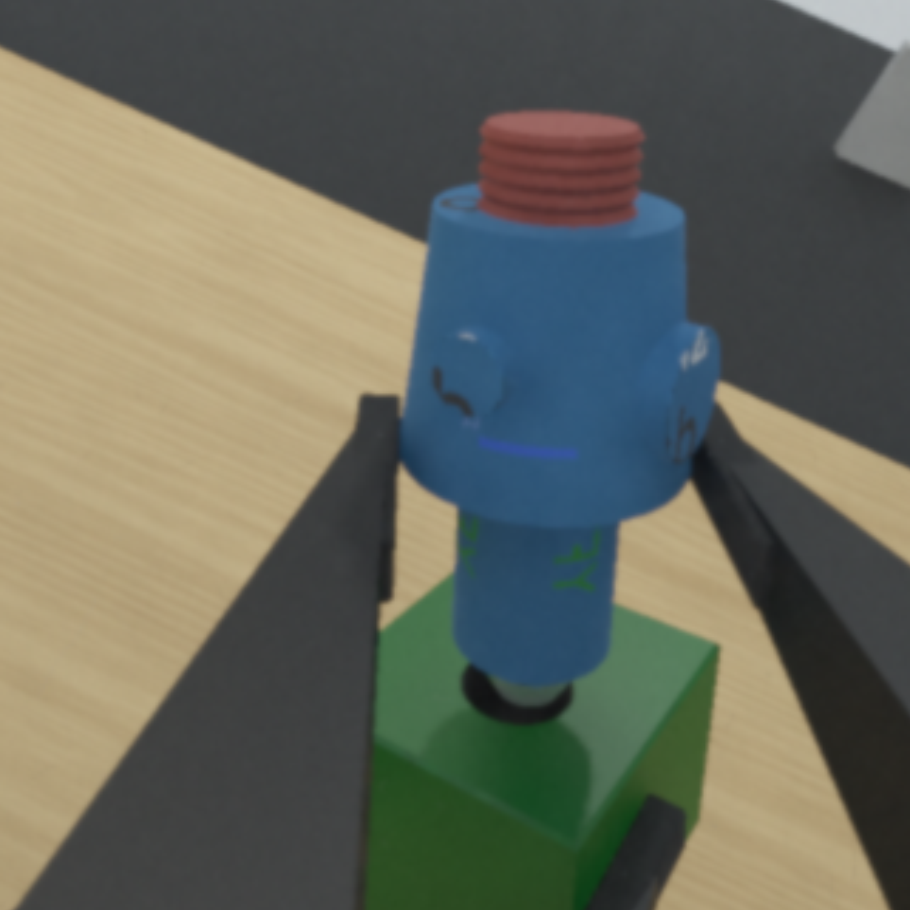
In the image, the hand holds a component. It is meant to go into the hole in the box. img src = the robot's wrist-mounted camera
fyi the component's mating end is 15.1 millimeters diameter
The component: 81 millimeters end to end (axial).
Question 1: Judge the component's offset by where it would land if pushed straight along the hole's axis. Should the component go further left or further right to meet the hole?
left

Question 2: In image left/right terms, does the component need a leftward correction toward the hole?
Yes

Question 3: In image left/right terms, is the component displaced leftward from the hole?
No

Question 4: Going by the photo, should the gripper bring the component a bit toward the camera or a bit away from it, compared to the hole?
A bit away from the camera, 3 mm.

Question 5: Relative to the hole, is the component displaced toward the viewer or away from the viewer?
Toward the viewer
